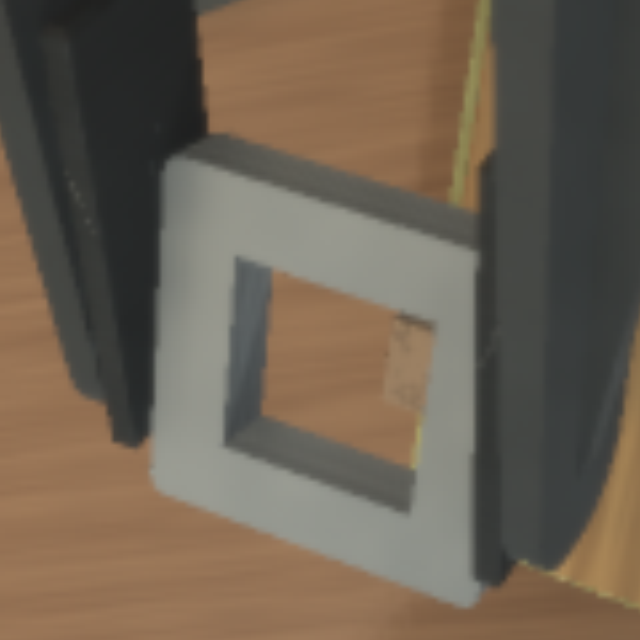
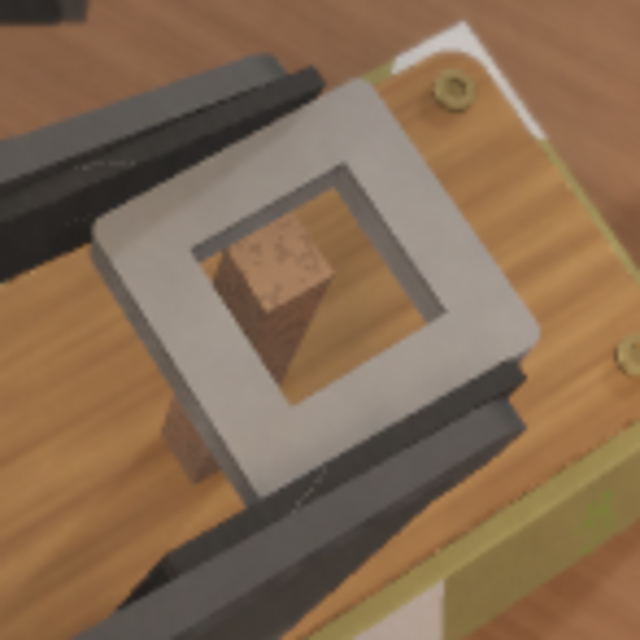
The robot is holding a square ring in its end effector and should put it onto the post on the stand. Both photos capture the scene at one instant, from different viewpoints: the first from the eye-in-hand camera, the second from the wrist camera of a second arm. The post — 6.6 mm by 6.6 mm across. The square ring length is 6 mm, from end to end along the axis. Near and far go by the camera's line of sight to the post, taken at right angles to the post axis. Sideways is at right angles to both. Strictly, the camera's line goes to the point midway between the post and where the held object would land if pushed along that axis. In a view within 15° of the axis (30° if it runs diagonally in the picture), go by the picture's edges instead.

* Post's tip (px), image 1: x=429, y=375
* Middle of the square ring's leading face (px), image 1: x=361, y=356
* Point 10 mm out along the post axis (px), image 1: x=361, y=434
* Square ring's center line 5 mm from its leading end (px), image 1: x=327, y=384
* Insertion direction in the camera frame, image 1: [0.44, -0.45, 0.78]
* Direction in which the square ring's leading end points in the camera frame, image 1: [0.43, -0.46, 0.78]
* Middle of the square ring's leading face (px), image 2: x=308, y=304
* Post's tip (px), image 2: x=279, y=260
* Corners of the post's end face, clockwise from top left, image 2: x=224, y=246, x=291, y=208, x=334, y=274, x=267, y=312
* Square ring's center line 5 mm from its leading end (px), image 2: x=317, y=283
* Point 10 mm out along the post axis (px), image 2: x=297, y=216
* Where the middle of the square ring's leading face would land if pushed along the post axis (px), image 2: x=305, y=309
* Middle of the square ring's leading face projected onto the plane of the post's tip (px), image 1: x=370, y=349
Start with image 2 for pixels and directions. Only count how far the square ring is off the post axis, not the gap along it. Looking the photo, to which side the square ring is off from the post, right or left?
Right
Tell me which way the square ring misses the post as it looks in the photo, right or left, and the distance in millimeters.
Right, 3.6 millimeters
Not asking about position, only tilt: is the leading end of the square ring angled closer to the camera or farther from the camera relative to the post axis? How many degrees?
1 degree closer
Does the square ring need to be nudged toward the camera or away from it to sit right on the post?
Away from it
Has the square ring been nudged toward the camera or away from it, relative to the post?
Toward it
